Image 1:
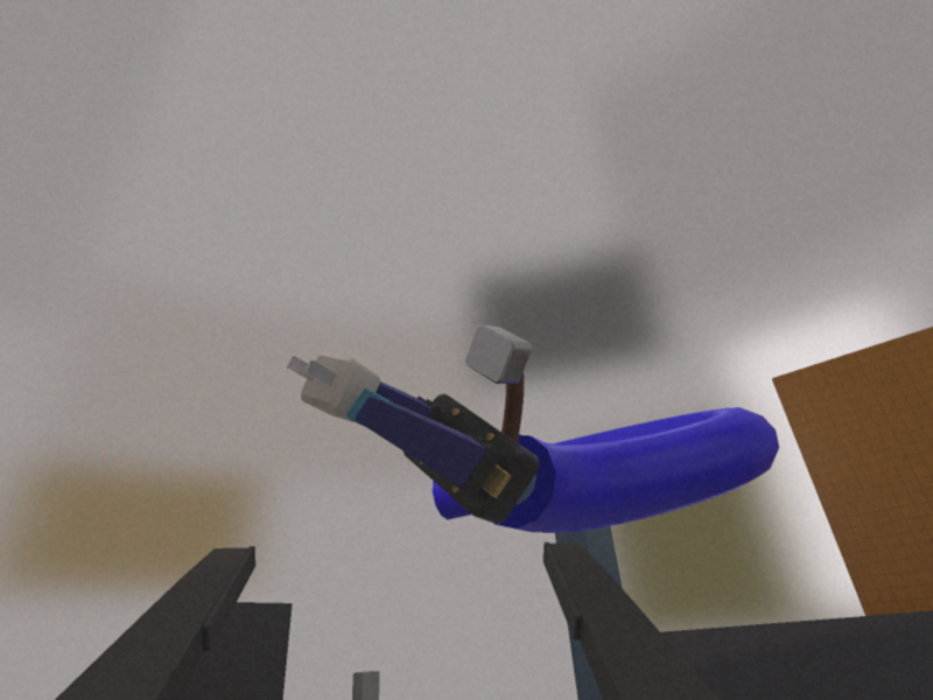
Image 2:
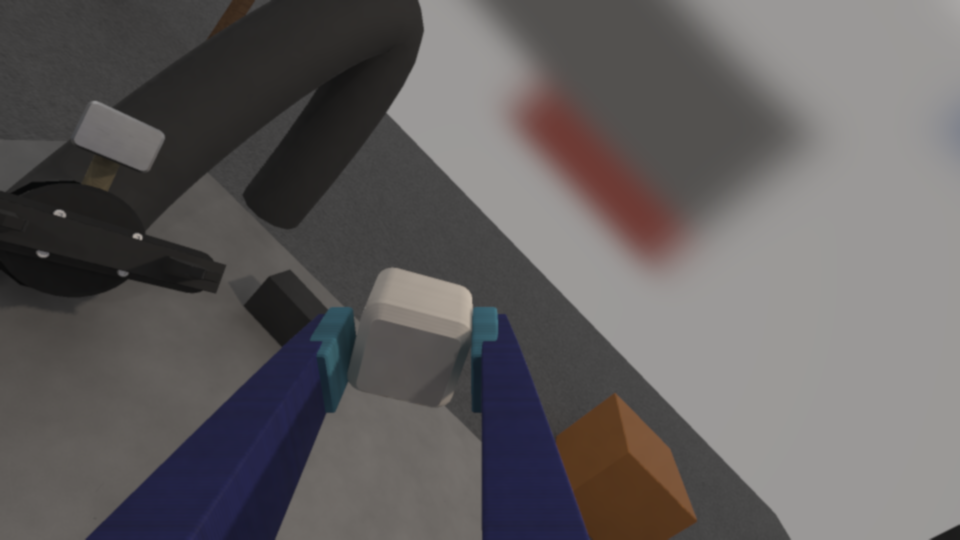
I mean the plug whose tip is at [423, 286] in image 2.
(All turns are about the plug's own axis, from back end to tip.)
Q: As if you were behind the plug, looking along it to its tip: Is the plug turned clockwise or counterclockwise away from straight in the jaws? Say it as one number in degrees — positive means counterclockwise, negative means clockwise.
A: -18

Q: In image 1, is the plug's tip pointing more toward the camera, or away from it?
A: Toward
